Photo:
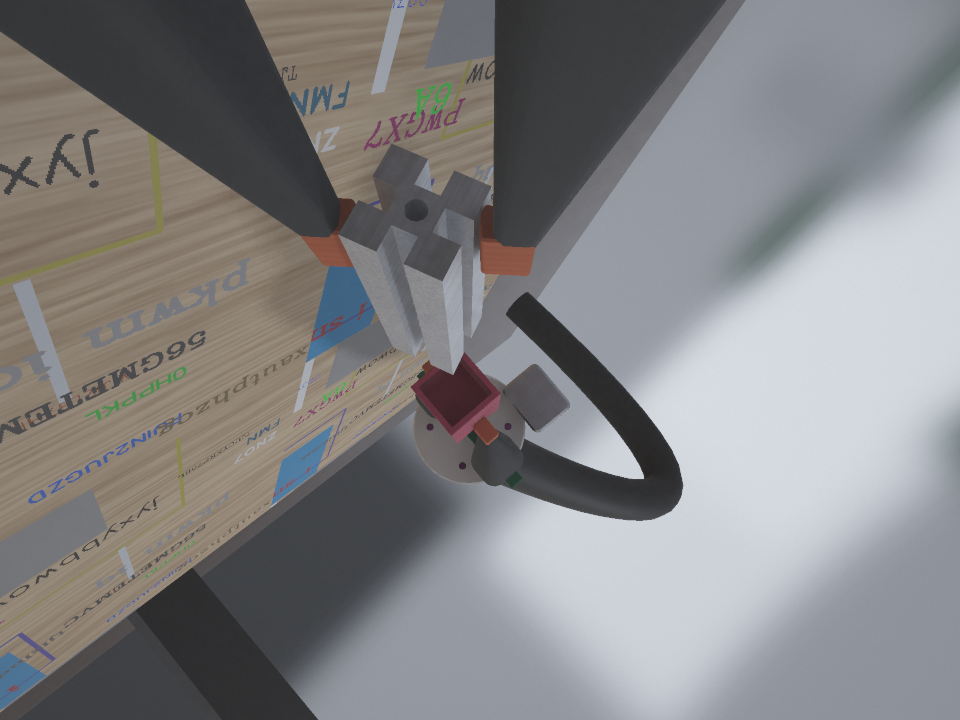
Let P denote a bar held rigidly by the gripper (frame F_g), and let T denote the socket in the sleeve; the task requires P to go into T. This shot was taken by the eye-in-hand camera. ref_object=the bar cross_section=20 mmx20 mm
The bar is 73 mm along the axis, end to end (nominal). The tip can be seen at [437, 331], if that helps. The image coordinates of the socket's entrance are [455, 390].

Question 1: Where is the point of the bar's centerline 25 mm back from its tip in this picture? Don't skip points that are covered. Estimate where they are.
[432, 303]

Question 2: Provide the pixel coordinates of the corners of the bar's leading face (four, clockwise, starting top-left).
[422, 290], [481, 317], [453, 374], [392, 347]

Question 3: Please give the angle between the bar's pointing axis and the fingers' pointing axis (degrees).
3.2

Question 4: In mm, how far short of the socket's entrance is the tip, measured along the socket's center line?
Hard to tell when looking along the axis: about 49 to 73 mm. A look from the side would settle it.

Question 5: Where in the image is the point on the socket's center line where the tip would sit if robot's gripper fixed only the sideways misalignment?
[445, 359]

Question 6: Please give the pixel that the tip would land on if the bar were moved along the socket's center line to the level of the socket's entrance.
[449, 369]

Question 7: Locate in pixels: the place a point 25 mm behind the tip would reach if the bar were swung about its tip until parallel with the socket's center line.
[429, 306]

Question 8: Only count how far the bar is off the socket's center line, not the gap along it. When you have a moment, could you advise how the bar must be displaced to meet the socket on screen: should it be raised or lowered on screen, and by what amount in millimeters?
Lowered, 8.5 mm

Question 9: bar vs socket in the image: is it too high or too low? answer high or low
high

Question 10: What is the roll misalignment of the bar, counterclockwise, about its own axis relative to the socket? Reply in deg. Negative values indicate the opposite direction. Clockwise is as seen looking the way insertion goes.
+24.2

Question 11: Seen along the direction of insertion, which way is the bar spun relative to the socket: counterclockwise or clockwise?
It's spun counterclockwise.

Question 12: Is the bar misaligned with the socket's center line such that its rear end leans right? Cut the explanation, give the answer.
yes

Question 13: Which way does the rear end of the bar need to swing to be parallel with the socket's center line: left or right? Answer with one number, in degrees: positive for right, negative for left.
-1.9

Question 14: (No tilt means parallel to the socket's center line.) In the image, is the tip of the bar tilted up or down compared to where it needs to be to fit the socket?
down

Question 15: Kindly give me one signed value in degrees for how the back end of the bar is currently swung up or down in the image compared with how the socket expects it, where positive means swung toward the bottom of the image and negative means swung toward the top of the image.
-1.9°

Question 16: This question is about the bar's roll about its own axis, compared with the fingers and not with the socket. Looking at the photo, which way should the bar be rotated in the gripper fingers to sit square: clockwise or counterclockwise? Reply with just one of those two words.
counterclockwise
